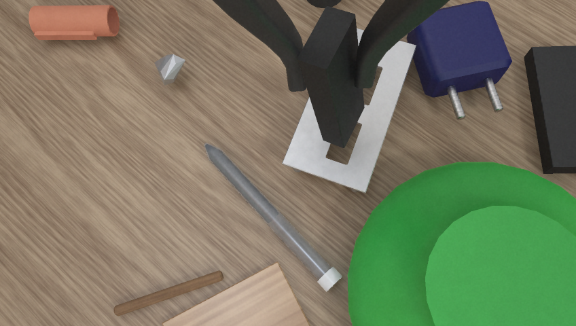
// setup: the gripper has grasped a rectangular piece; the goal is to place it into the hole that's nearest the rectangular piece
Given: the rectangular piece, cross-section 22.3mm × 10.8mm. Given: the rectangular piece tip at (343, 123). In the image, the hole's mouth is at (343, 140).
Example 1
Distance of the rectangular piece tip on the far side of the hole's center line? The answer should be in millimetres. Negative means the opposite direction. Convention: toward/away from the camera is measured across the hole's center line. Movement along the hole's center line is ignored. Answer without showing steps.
+1.4
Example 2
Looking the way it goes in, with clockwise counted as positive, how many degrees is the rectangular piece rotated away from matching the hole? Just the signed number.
+6.0
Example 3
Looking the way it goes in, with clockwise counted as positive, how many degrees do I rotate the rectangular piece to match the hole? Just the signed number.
-6.0
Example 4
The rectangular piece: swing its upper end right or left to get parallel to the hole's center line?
right
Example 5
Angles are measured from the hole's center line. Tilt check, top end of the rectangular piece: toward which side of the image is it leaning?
Left
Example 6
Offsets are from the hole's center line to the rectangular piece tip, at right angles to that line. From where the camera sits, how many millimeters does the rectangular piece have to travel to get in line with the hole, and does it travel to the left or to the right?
1.2 mm, to the right
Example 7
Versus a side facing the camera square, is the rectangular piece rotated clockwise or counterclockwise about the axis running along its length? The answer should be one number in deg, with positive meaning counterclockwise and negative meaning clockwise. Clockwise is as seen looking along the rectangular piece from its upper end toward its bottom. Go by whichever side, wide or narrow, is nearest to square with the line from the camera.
-35.1
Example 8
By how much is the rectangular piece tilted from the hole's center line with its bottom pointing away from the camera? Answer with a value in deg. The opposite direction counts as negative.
-1.6
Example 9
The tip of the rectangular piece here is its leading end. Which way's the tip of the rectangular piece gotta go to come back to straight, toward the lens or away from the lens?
Away
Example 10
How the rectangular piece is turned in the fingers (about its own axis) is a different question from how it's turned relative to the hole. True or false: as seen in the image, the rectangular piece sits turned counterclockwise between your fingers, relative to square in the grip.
False
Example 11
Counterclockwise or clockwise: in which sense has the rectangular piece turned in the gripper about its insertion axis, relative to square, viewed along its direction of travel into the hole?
Clockwise
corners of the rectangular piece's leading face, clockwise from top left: (343, 98), (365, 106), (344, 148), (322, 140)
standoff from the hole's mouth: 18.0 mm
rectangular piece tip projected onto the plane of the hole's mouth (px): (341, 137)
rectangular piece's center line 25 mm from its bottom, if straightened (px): (346, 98)
